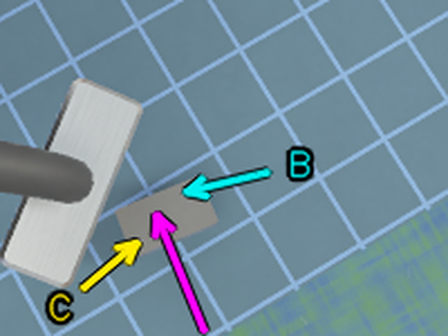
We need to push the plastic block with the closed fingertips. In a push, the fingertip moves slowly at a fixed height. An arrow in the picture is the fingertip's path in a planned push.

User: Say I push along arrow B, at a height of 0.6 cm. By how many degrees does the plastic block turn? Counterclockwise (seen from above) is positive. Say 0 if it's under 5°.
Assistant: 15
